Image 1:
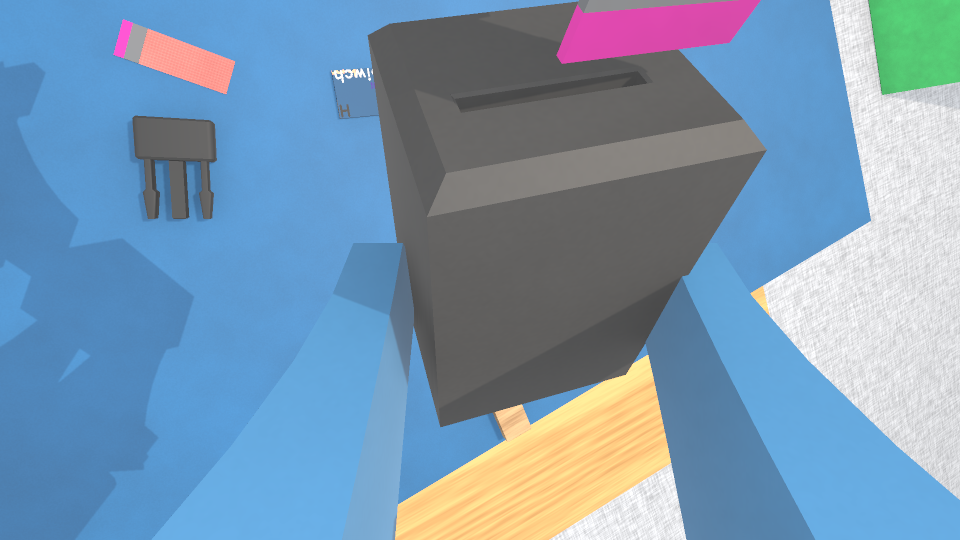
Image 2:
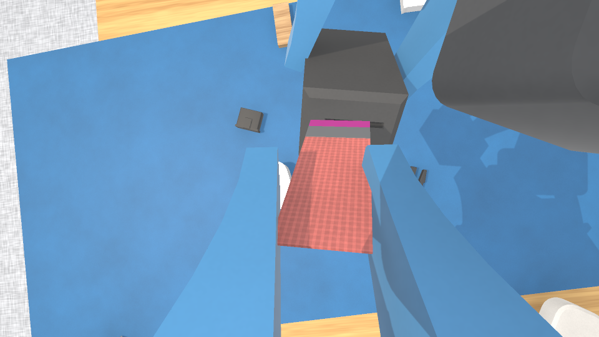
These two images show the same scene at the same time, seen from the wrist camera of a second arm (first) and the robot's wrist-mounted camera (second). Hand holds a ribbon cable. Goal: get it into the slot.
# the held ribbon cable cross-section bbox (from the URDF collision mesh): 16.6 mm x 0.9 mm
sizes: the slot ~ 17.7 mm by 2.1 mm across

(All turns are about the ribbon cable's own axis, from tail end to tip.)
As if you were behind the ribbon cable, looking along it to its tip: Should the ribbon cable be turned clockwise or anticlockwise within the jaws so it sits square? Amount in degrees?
Clockwise, 3.0°

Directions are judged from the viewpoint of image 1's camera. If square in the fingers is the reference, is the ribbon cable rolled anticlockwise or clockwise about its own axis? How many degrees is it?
Anticlockwise, 3.0°
